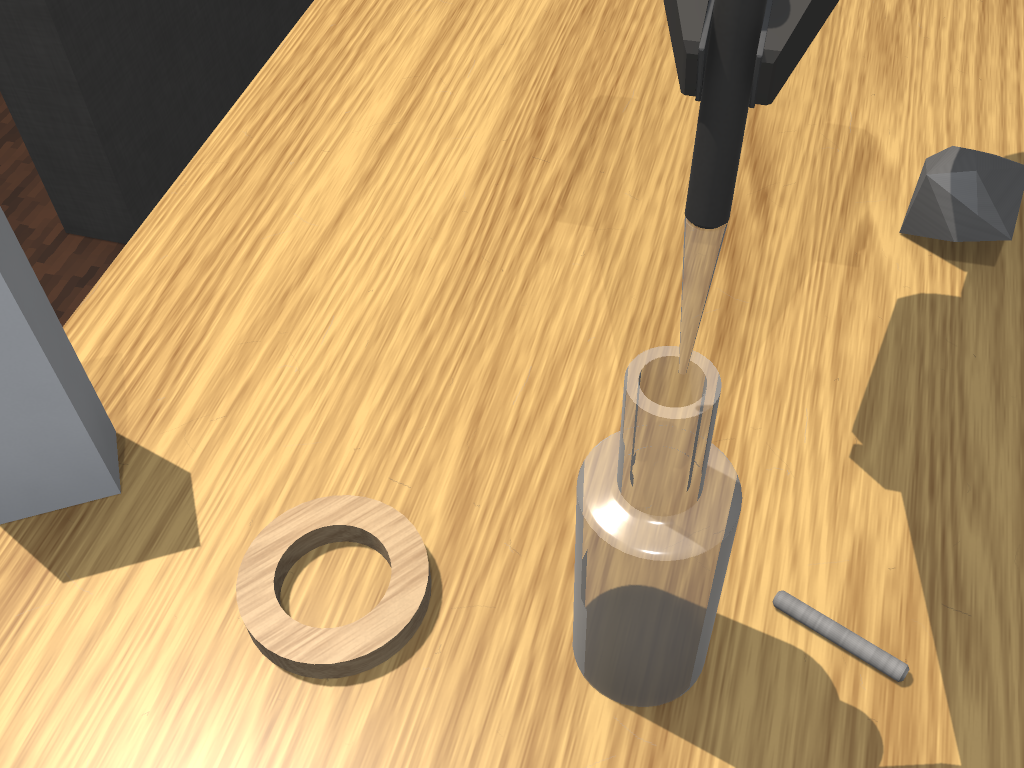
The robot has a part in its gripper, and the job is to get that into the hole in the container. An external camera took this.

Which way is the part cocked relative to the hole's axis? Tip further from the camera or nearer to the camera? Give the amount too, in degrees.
Nearer, 11°
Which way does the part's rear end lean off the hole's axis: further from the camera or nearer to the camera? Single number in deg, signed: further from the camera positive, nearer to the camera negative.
11
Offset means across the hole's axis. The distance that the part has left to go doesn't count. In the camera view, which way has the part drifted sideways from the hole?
To the right
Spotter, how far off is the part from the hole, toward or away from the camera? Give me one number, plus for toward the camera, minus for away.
+4.7 mm
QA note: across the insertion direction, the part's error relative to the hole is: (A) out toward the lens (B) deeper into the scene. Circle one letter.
A
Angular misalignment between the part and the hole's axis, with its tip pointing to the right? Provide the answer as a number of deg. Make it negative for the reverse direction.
-1
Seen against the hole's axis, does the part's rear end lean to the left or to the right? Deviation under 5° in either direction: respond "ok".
ok
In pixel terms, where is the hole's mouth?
(672, 381)
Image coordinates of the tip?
(682, 372)
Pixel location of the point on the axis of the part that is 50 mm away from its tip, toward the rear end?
(720, 129)
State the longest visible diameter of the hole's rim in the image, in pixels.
69 px
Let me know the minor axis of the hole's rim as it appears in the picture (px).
51 px
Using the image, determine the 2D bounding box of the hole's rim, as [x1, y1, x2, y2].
[638, 356, 707, 407]
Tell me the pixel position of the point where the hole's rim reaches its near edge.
(669, 407)
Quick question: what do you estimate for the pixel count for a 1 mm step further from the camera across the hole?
3.8
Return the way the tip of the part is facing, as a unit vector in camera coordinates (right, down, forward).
[-0.02, 0.78, 0.63]
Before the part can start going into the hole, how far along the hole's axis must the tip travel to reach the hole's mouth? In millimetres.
8.4 mm
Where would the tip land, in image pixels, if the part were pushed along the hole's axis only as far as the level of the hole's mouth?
(678, 400)
